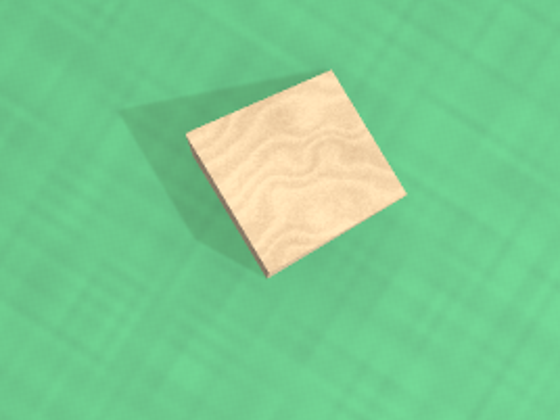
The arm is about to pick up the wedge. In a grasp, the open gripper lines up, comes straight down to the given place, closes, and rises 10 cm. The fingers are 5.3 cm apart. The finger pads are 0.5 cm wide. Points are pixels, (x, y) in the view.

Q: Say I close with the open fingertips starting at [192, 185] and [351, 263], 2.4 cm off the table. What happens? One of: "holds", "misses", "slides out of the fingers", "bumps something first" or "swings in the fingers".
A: slides out of the fingers
